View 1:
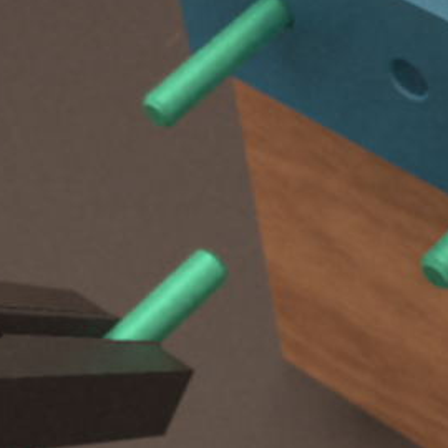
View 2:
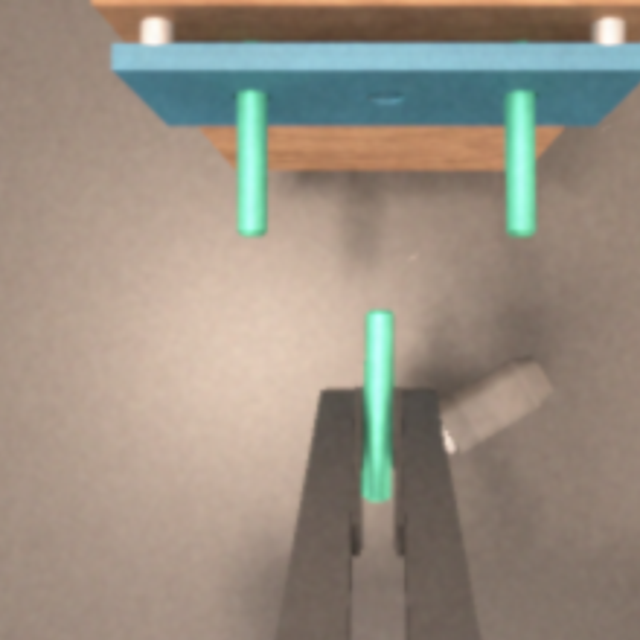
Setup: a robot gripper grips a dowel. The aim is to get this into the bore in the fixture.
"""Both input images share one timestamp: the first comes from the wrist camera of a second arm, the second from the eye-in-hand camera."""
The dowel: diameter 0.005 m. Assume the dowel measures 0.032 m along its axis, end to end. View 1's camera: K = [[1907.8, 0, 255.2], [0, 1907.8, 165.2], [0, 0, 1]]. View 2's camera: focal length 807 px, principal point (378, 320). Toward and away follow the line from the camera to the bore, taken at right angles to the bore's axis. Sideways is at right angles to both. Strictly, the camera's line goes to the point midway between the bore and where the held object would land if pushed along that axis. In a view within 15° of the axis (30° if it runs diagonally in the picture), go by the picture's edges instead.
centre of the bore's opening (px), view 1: (407, 79)
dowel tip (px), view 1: (215, 262)
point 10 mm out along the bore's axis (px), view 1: (357, 126)
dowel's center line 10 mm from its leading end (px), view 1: (157, 316)
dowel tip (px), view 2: (380, 309)
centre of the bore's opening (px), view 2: (386, 97)
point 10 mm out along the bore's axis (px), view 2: (386, 156)
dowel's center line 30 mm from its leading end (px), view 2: (376, 485)
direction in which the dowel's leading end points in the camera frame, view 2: [0.02, -1.00, 0.00]
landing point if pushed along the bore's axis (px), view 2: (380, 101)
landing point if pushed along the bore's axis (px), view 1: (401, 87)
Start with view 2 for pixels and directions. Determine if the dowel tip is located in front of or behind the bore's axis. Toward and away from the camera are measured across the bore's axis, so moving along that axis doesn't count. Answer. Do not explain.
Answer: behind
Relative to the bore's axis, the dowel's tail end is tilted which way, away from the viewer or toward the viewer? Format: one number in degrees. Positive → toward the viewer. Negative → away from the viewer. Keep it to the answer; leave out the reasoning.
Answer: -1
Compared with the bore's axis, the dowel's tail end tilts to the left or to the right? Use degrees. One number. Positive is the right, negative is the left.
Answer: -1
